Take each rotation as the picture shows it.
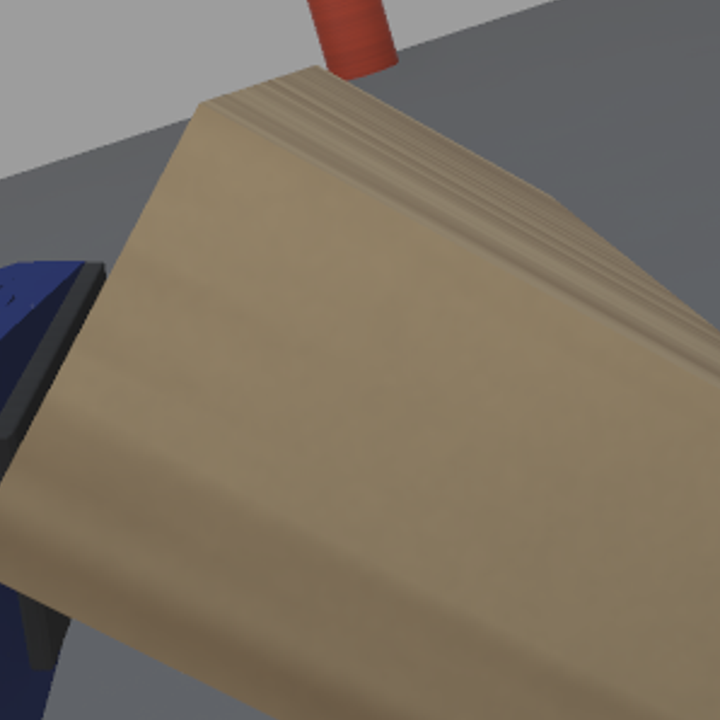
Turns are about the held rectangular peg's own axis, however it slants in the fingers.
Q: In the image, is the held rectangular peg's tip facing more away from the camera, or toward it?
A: away
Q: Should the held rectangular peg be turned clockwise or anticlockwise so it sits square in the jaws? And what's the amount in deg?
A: 30 degrees anticlockwise
